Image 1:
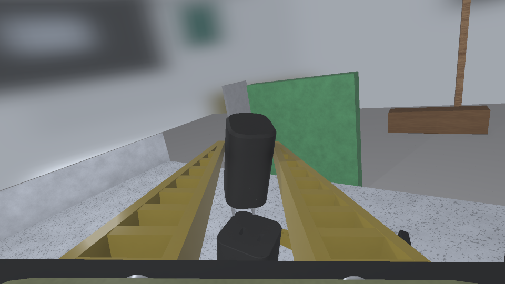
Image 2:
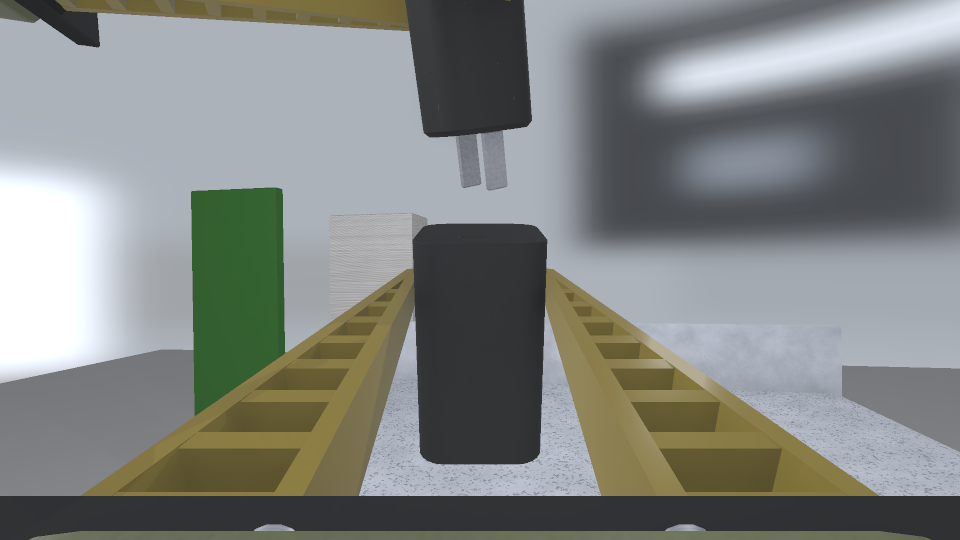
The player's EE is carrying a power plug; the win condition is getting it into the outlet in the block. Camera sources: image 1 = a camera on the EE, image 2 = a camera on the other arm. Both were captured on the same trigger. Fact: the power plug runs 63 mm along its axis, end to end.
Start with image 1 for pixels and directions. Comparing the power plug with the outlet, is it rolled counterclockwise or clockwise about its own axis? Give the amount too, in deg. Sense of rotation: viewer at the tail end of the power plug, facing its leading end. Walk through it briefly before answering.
Across its leading end, its midline runs from (231, 213) to (253, 211)
Matched to the outlet, that would run from (233, 208) to (252, 216)
So it's rolled about 35° counterclockwise
Answer: counterclockwise, 35 deg

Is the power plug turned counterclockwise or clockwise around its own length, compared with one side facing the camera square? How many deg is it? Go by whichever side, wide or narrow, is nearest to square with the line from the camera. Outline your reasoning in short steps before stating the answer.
Across its leading end, its midline runs from (231, 213) to (253, 211)
Square to the camera, that would run from (231, 211) to (253, 213)
So it's rolled about 13° counterclockwise
Answer: counterclockwise, 13 deg

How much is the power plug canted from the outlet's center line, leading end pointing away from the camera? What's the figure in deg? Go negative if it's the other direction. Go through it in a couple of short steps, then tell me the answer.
If it were straight, the power plug would be seen about 52° from end-on
It's seen about 45° from end-on
Its tail end leans 52 - 45 = 7° toward the camera, so its leading end points away from the camera
Answer: 7

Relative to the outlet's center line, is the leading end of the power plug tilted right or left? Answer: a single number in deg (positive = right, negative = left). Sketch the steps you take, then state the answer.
Leading end at (242, 212)
50 mm back along its center line: (248, 144)
If it were straight, that would be at (246, 139)
The difference has a component of 2.9 px right
At about 1.81 px/mm, that's 2.9 / 1.81 = 1.6 mm
Its tail end leans asin(1.6 / 50) = 2° that way, so its leading end points left
Answer: -2

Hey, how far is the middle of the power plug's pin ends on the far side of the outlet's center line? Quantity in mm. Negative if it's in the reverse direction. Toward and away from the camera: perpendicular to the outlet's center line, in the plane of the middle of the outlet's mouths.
5.9

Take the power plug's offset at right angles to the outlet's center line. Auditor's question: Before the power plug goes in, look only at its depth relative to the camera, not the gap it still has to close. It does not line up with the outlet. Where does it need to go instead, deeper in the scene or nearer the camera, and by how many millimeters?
Nearer the camera, 5.9 mm

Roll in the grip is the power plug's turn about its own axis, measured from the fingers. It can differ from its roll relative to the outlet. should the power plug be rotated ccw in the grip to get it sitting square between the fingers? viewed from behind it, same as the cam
no

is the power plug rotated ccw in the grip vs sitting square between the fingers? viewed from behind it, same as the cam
yes
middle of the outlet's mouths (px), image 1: (251, 234)
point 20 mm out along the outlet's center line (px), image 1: (253, 208)
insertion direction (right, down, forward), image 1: [-0.05, 0.93, 0.37]
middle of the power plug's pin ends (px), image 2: (484, 187)
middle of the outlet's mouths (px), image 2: (473, 233)
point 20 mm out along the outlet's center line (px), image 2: (473, 159)
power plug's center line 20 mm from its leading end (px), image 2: (476, 115)
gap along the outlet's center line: 12.0 mm
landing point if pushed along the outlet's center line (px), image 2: (483, 228)
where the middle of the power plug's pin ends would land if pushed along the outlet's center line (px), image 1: (242, 227)

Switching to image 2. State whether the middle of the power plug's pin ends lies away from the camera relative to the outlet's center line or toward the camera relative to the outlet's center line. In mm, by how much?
away, 8.0 mm

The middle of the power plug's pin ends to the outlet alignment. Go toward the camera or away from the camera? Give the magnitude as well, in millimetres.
toward, 8.0 mm
